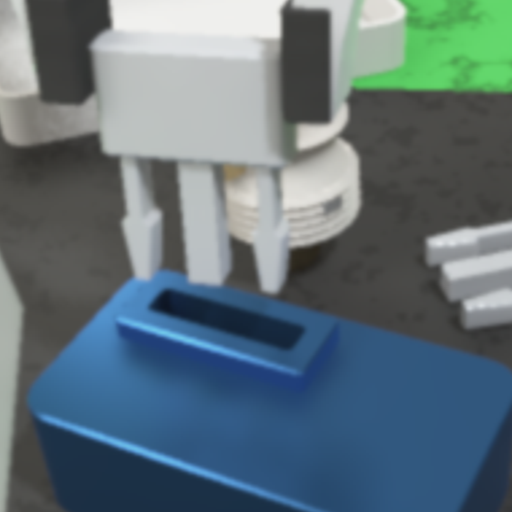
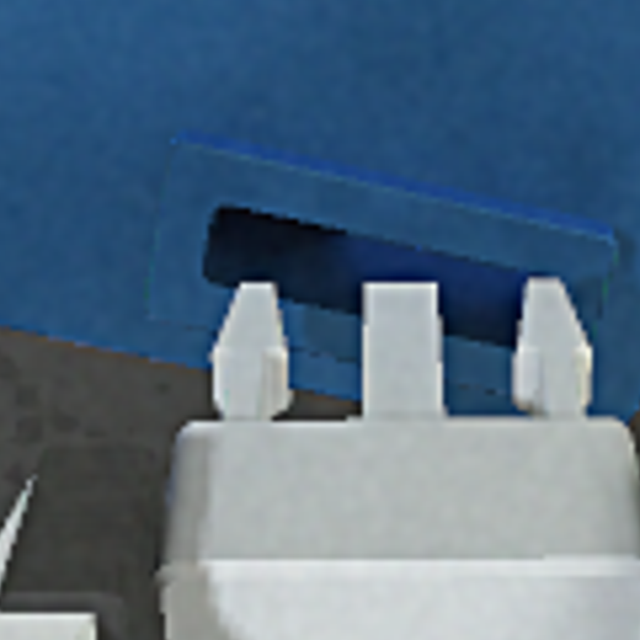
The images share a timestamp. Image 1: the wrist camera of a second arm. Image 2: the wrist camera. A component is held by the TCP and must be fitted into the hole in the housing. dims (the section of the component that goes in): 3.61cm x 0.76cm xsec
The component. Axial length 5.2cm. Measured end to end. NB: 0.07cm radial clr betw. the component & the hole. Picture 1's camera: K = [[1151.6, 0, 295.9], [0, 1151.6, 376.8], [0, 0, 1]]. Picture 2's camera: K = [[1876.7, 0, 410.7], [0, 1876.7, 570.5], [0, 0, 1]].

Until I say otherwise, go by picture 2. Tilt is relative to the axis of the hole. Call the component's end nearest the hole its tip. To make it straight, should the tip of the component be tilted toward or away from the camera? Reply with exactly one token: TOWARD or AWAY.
AWAY

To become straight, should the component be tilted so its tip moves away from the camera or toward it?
It should be tilted so its tip moves away from the camera.

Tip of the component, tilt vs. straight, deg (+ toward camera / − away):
9°

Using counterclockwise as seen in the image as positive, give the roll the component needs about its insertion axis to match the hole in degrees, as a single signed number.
-13

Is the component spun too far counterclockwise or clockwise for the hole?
Counterclockwise

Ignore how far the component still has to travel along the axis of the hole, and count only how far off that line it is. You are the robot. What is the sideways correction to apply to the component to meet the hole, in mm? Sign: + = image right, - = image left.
-2.4 mm

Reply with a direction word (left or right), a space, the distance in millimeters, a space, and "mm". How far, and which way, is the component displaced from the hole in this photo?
right 2.4 mm
